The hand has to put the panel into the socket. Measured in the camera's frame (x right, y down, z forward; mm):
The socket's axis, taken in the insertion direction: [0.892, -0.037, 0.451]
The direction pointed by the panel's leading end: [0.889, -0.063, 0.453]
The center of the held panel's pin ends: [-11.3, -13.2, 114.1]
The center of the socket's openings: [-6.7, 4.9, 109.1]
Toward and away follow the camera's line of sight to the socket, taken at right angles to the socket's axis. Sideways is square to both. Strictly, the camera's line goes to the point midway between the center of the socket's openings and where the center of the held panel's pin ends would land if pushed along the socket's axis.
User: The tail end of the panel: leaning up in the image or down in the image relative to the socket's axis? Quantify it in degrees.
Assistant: Down, 1 deg
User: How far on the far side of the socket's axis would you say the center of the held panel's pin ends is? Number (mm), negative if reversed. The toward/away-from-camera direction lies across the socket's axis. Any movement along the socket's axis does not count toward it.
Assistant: 7.0
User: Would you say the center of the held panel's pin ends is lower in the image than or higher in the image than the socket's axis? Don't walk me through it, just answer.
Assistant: Higher
